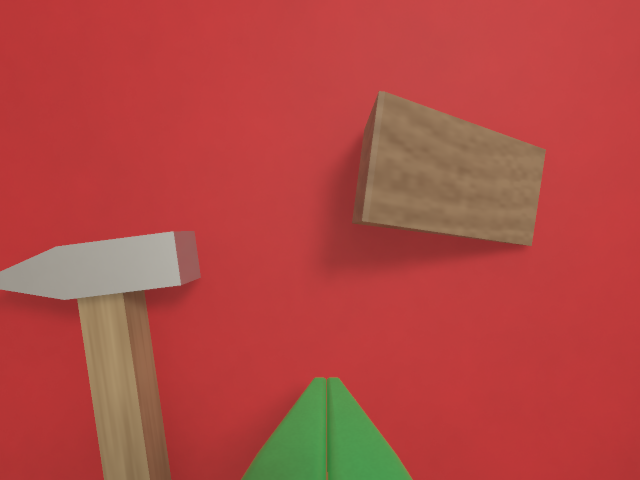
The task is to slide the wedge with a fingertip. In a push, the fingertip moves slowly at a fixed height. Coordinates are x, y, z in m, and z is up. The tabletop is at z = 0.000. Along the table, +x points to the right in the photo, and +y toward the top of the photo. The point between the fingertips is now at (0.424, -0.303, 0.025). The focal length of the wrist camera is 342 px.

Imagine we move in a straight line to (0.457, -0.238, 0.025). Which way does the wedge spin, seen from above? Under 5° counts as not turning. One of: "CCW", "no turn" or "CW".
no turn

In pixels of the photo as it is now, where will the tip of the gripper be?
(417, 212)

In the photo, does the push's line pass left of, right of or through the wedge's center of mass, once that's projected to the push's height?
Through it
